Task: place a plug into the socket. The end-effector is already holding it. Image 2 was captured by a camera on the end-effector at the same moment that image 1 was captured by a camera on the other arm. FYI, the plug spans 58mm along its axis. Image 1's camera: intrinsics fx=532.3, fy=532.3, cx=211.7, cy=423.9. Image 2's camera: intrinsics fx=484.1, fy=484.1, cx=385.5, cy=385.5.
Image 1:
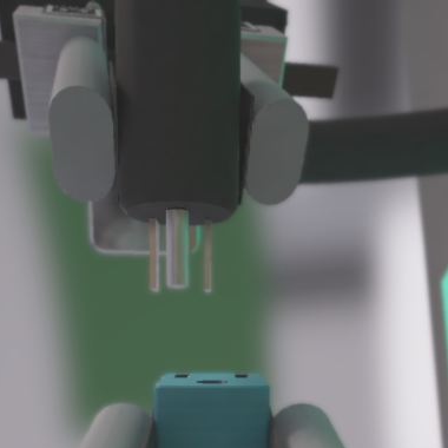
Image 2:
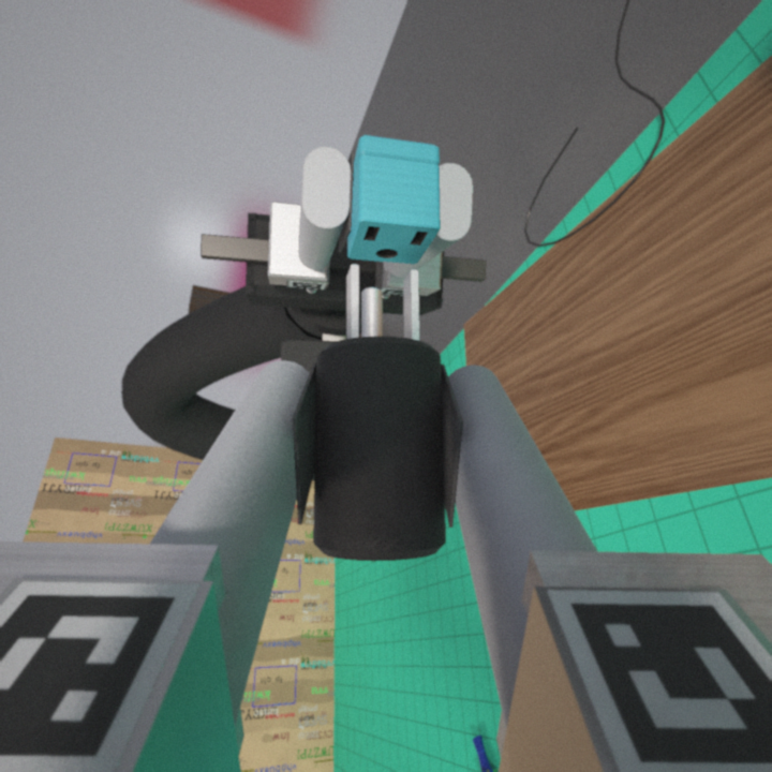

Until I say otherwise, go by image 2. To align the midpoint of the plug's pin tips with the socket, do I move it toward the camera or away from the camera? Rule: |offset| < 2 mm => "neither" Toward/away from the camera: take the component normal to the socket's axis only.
Away
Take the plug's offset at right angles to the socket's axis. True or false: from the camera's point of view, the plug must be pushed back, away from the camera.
True
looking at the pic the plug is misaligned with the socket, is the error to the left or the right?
to the left
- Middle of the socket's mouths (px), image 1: x=212, y=378
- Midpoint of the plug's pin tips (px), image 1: x=179, y=289
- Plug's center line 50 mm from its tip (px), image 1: x=179, y=50
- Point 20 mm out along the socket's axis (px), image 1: x=212, y=276
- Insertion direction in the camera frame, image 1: [0.00, 0.98, 0.19]
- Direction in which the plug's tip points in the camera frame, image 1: [-0.01, 0.98, 0.17]
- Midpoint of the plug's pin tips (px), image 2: x=377, y=281
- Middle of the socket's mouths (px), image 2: x=391, y=244
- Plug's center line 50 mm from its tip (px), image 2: x=378, y=510
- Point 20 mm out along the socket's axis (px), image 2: x=391, y=315
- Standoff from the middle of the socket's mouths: 18.5 mm
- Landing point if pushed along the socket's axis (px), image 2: x=377, y=204
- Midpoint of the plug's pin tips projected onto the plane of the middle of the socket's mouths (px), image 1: x=180, y=370
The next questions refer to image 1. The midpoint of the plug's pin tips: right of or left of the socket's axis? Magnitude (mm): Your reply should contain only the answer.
Left, 6.9 mm
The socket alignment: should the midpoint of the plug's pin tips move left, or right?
Right
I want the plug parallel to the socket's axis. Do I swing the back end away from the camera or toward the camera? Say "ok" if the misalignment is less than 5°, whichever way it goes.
ok
